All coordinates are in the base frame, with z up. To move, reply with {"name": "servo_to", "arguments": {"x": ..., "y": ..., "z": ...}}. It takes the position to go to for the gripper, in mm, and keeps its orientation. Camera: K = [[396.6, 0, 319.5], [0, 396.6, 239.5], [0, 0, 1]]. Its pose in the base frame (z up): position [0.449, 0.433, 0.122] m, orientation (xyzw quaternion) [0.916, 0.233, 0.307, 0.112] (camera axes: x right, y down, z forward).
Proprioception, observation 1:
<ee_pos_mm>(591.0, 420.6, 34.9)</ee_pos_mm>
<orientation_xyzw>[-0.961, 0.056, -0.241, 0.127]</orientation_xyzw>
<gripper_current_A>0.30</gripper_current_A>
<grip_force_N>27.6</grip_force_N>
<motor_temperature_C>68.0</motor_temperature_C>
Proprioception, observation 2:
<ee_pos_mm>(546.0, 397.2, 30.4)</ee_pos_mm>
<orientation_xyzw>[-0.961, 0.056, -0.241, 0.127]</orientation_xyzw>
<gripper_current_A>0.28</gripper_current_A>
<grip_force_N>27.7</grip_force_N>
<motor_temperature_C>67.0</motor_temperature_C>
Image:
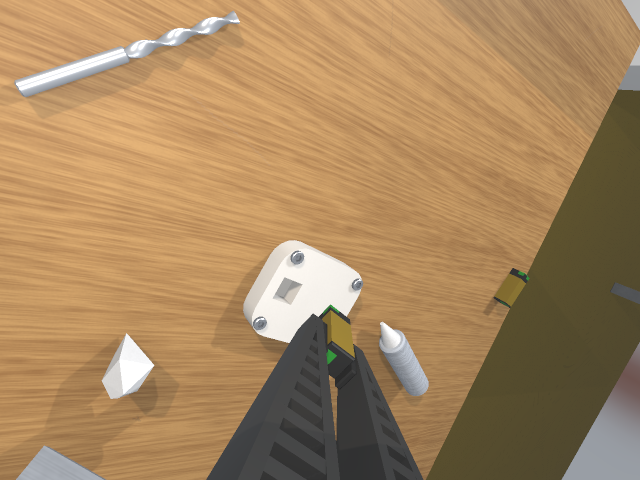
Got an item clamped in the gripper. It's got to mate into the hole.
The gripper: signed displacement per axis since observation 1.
(-45.0, -23.4, -4.5)

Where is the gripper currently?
(546.0, 397.2, 30.4)

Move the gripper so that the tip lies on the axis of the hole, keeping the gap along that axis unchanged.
{"name": "servo_to", "arguments": {"x": 546.5, "y": 392.8, "z": 30.4}}

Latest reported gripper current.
0.28 A
